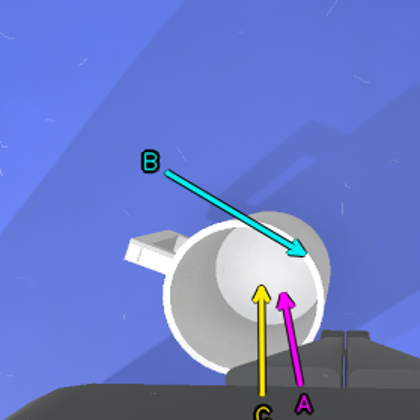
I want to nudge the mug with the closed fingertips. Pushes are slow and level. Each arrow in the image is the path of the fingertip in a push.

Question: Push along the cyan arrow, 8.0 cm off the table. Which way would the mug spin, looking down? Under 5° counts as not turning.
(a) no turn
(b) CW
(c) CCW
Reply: b
